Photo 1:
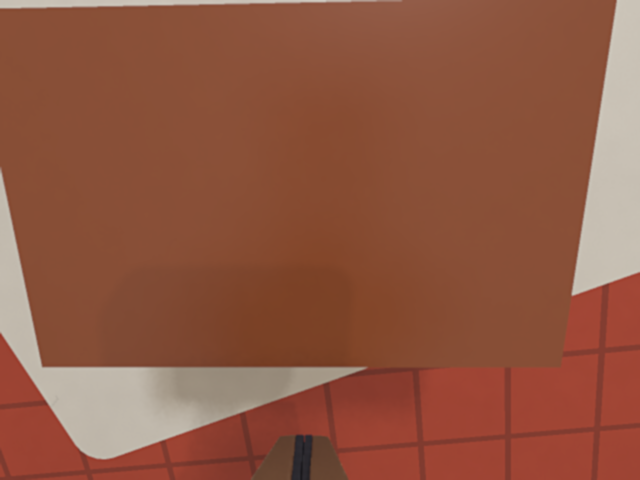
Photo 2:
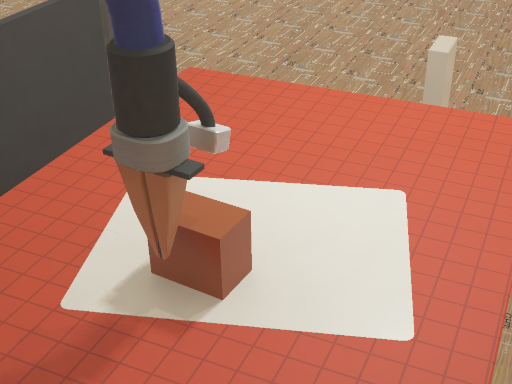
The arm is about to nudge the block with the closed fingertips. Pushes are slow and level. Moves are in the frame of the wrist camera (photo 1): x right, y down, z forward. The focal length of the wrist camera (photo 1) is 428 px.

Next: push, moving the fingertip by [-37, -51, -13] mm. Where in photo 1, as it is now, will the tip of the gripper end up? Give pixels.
[124, 228]

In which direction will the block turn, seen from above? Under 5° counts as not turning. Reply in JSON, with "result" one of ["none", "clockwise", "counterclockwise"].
{"result": "clockwise"}
